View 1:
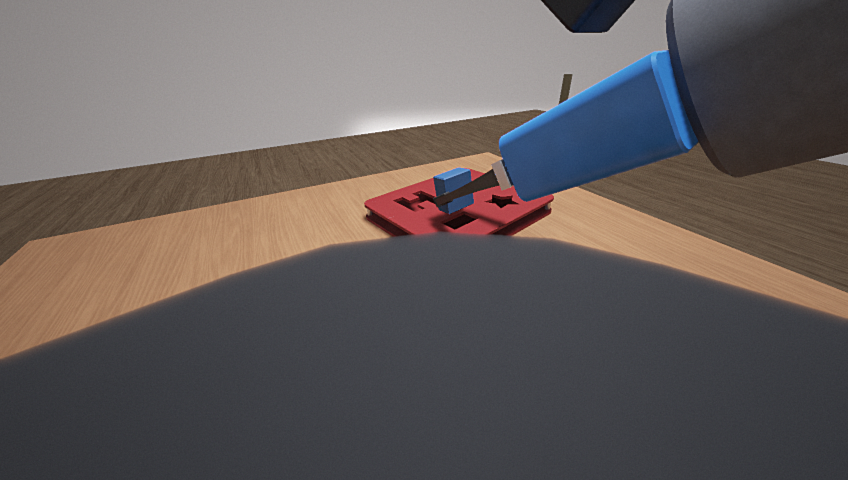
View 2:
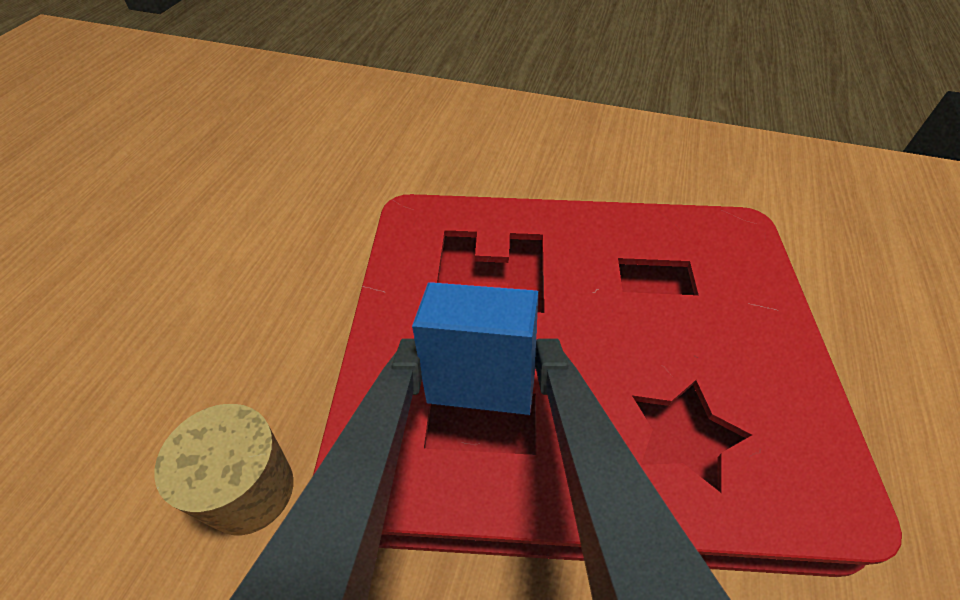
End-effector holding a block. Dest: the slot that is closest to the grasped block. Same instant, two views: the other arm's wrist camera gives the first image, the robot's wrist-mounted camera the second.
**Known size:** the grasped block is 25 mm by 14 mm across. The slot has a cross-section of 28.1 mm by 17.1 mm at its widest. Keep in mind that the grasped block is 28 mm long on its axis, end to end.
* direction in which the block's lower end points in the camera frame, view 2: [0.05, 0.73, 0.68]
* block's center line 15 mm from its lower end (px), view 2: [479, 347]
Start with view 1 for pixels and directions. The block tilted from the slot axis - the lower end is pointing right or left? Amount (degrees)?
8° right
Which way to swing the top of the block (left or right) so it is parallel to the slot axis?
right
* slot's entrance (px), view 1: [459, 220]
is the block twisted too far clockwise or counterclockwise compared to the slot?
clockwise
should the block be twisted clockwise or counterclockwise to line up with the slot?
counterclockwise
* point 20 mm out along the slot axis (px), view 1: [460, 196]
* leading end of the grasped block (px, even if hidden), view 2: [482, 387]
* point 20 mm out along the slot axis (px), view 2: [482, 381]
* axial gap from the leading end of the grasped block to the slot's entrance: 9.7 mm
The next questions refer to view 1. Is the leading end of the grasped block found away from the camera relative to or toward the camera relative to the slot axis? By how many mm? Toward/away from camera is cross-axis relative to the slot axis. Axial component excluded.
2.8 mm away
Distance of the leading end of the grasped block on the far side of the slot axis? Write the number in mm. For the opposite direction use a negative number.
2.8
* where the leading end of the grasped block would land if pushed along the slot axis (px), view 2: [482, 405]
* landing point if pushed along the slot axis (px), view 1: [456, 218]
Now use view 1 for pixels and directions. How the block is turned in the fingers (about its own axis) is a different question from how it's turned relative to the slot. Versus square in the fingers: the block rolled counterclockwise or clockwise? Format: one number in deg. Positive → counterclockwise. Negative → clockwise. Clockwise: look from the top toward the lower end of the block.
-10
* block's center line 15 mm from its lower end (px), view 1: [453, 189]
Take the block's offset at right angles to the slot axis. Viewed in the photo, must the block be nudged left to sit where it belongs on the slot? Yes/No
No
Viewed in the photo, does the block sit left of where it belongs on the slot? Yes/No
Yes
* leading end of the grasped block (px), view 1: [456, 207]
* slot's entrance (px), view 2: [481, 420]
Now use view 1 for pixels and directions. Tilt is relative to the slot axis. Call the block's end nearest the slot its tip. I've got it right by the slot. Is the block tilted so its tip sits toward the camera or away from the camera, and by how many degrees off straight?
Tip toward the camera, 3°
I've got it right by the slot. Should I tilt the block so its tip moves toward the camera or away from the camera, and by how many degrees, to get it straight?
Tip away from the camera, 3°
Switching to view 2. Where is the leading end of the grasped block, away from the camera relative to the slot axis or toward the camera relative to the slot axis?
away
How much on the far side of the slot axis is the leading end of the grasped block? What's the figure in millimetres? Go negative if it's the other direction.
4.0
